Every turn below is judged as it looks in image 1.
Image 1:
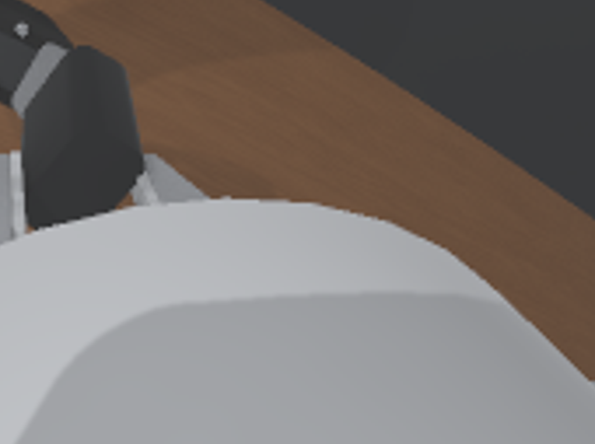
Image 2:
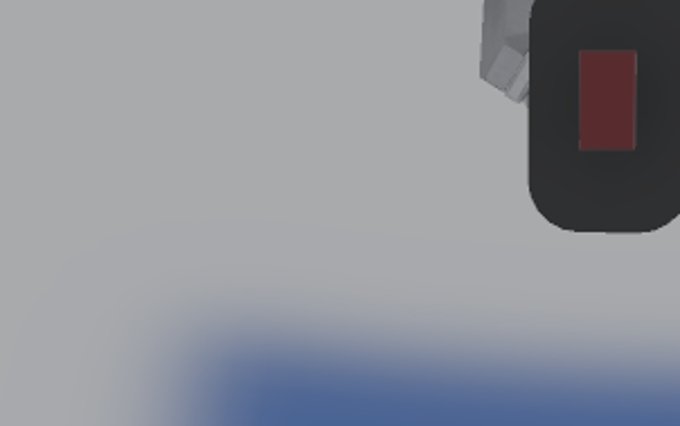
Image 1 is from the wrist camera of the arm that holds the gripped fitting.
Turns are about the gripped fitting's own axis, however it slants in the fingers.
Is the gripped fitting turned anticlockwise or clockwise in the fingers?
clockwise
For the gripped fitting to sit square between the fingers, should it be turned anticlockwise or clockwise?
anticlockwise
